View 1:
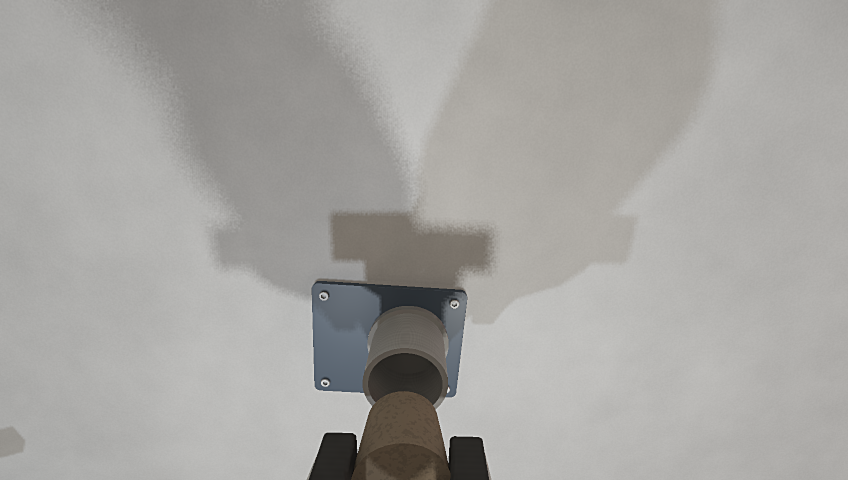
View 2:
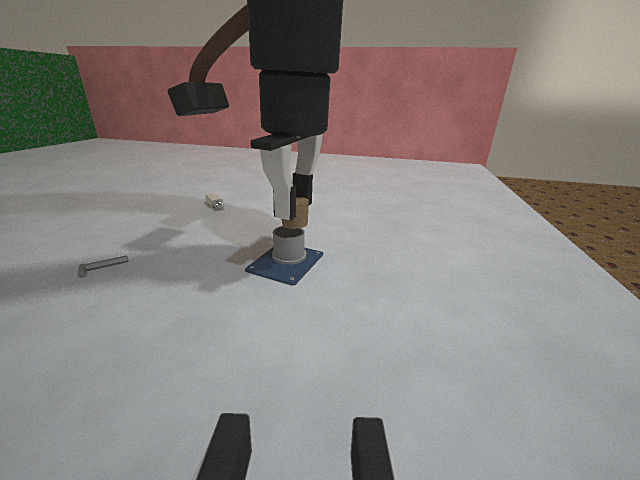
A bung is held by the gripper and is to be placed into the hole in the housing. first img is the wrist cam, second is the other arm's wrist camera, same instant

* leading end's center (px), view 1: (402,422)
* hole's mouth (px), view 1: (405,385)
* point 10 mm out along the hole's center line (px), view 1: (403,405)
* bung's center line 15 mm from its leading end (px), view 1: (402,458)
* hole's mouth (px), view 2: (288,231)
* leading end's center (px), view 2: (295,224)
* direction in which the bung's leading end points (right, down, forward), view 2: [0.02, 0.92, 0.39]
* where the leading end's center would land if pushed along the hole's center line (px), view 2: (295,233)
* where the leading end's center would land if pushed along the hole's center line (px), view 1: (404,401)
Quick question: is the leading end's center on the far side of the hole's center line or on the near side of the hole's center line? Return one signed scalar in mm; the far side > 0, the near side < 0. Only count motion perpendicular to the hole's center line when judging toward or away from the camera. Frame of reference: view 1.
7.5
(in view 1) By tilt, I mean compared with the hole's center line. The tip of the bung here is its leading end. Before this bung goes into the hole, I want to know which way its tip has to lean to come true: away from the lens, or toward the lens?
Toward the lens
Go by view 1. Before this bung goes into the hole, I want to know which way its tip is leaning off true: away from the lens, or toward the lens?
Away from the lens
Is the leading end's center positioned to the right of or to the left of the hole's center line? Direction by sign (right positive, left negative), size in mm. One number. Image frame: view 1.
0.0
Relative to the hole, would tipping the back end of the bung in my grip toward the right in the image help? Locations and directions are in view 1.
No
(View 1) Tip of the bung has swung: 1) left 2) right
1
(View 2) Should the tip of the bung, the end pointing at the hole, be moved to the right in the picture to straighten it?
No
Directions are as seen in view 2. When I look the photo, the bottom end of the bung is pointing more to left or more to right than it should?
right
